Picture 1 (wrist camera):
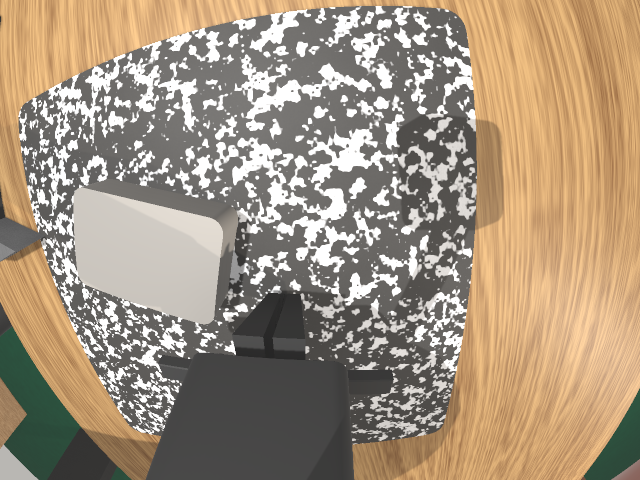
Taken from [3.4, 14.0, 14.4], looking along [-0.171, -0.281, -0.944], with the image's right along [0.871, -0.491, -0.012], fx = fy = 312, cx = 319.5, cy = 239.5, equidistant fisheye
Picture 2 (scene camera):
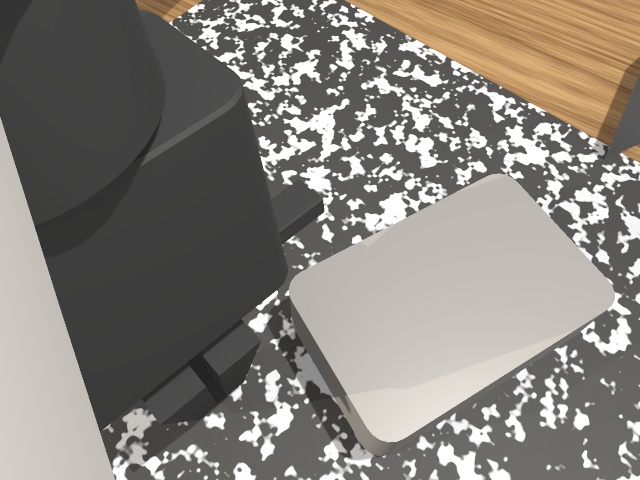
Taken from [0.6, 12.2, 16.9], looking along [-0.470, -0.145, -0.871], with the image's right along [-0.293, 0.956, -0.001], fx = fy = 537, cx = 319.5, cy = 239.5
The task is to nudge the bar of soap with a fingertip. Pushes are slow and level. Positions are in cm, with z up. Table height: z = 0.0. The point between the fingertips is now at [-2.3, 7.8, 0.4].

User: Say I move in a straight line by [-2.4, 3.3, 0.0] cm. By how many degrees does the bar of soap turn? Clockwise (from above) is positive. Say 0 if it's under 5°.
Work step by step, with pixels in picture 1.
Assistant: The push goes from [284, 300] to [212, 268].
In picture 1, it goes mostly left.
The center of mass is at [149, 247]. Projected to the push's height, it's at [156, 241].
The push's line passes through the center of mass.
Pushing left, through the center of mass, slides it with almost no turn.
Answer: 0
